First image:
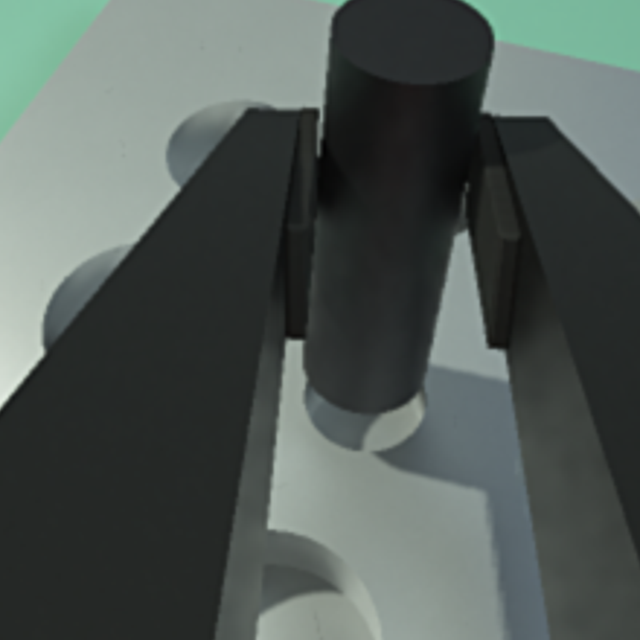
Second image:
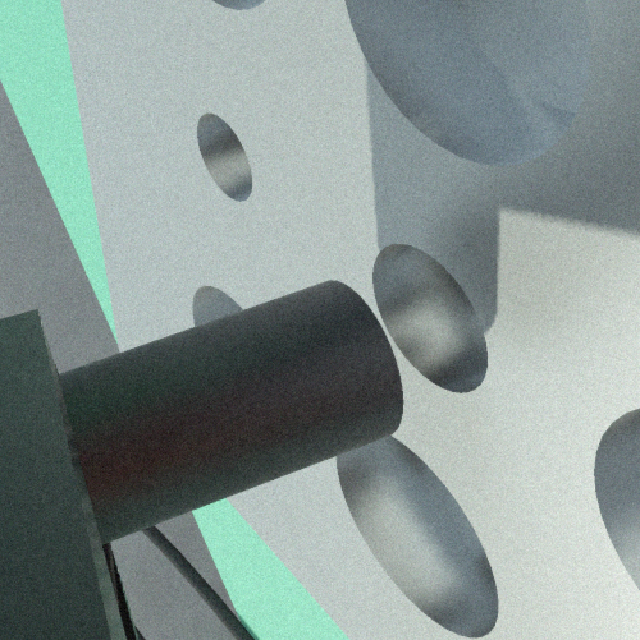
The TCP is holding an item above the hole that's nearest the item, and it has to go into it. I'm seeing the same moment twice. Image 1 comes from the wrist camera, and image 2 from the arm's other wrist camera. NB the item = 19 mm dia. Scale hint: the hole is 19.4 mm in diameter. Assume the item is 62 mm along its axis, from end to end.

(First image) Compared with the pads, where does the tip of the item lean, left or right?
left
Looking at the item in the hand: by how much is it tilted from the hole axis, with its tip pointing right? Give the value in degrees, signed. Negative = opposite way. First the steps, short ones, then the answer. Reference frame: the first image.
Tip at x=364, y=361
50 mm back along its center line: x=400, y=113
If it were straight, that would be at x=361, y=139
The difference has a component of 40.2 px right
At about 8.27 px/mm, that's 40.2 / 8.27 = 4.9 mm
Its rear end leans asin(4.9 / 50) = 6° that way, so its tip points left
Answer: -6
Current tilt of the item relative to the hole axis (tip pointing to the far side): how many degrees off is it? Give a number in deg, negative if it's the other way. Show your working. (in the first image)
If it were straight, the item would be seen about 32° from end-on
It's seen about 37° from end-on
Its rear end leans 37 - 32 = 5° to the far side, so its tip points to the near side
Answer: -5
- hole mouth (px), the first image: x=364, y=395
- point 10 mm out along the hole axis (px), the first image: x=364, y=362
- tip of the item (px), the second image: x=355, y=358
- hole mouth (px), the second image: x=427, y=318
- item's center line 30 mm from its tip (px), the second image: x=115, y=445
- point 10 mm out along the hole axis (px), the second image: x=358, y=355
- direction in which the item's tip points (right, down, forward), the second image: [0.93, -0.31, 0.19]
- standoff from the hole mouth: 10.6 mm
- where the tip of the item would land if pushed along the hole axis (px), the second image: x=428, y=319
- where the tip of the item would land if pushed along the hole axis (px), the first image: x=364, y=396
